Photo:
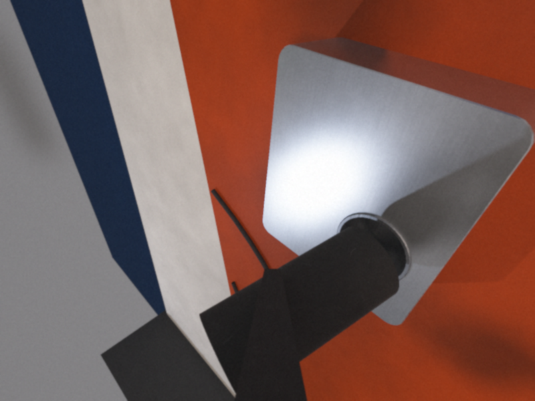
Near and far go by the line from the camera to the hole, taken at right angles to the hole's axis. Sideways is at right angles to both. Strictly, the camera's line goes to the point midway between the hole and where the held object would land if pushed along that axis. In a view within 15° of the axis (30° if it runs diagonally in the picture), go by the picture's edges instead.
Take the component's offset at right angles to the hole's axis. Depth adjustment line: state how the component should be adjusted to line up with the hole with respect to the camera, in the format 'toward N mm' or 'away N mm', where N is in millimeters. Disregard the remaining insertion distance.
away 10 mm

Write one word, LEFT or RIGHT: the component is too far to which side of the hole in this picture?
RIGHT

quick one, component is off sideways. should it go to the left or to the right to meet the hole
to the left

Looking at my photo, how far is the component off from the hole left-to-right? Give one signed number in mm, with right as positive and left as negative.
+3 mm

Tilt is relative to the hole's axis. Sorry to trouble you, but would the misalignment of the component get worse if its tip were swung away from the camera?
No

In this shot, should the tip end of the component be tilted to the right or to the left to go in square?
It should be tilted to the left.

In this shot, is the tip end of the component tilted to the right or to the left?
It's tilted to the right.
